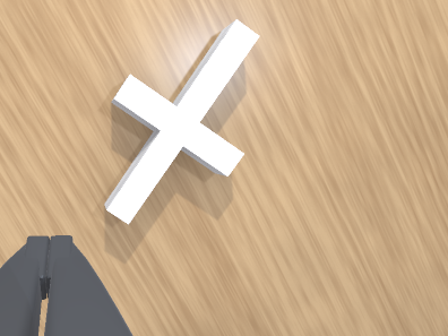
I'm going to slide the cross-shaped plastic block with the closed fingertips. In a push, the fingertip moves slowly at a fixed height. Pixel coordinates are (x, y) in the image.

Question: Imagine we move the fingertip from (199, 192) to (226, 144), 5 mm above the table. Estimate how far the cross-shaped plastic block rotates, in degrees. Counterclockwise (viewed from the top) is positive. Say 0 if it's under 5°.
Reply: 22

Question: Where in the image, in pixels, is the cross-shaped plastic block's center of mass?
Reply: (175, 127)

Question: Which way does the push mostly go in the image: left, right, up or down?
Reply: up
